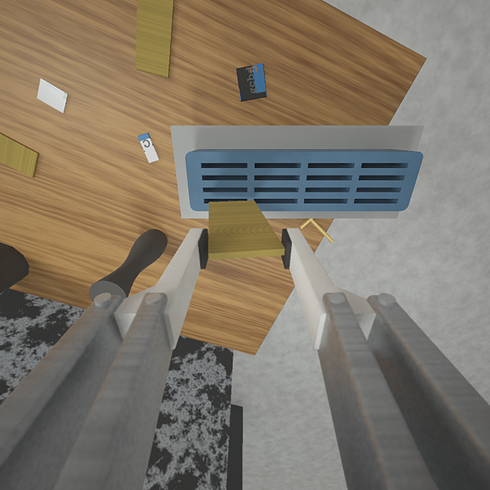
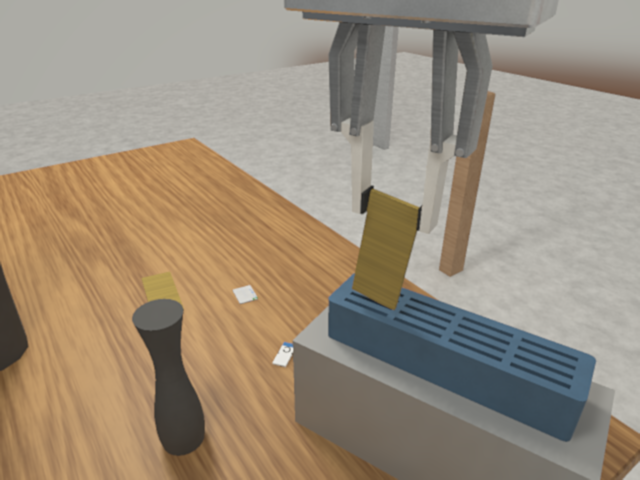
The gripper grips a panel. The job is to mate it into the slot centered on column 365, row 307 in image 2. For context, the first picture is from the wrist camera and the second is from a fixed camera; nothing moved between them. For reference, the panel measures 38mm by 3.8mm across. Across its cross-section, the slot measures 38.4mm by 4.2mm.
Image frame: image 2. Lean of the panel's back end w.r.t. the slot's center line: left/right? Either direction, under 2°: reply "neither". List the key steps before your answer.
Tip at (373, 298)
50 mm back along its center line: (385, 247)
If it were straight, that would be at (377, 243)
The difference has a component of 8.0 px right
At about 1.39 px/mm, that's 8.0 / 1.39 = 5.8 mm
Its back end leans asin(5.8 / 50) = 7° that way, so its tip points left
Answer: Right
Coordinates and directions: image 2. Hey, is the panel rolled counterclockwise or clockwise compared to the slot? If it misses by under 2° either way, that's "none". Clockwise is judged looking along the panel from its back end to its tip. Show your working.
Across its tip, its midline runs from (352, 287) to (395, 309)
Matched to the slot, that would run from (352, 287) to (395, 309)
So it's rolled about 0°
Answer: none
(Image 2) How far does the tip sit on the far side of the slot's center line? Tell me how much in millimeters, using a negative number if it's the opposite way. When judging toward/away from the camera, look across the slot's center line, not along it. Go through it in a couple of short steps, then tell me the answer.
Image 2: tip at (373, 298), slot at (365, 307)
Image 1: tip at (231, 203), slot at (225, 201)
Let g be the gap along the axis, d the offset away from image 2's camera, and s the offset to the right in image 2
s ≈ 5.7 mm
In image 2 it looks 7.1 mm out along the axis: 0.79 g + 0.61 d - 0.01 s = 7.1
In image 1 it looks 0.2 mm out along the axis: 0.26 g - 0.7 d - 0.67 s = 0.2
Solving: g = 10.5 mm, d = -1.8 mm
Answer: -1.8
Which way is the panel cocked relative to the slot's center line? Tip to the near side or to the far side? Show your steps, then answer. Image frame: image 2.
If it were straight, the panel would be seen about 53° from end-on
It's seen about 49° from end-on
Its back end leans 53 - 49 = 4° to the near side, so its tip points to the far side
Answer: Far side
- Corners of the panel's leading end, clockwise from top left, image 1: (208, 201), (254, 200), (254, 204), (209, 206)
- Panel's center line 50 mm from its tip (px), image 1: (238, 224)
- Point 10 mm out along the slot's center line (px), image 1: (224, 204)
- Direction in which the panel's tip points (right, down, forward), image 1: [-0.14, -0.44, 0.89]
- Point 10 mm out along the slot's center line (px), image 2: (366, 296)
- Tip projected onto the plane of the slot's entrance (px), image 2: (372, 309)
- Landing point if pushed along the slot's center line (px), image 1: (232, 200)
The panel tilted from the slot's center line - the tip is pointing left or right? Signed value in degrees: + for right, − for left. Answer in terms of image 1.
-8
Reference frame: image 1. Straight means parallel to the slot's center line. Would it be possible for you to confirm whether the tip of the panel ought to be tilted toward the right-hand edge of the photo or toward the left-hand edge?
It ought to be tilted toward the right-hand edge.
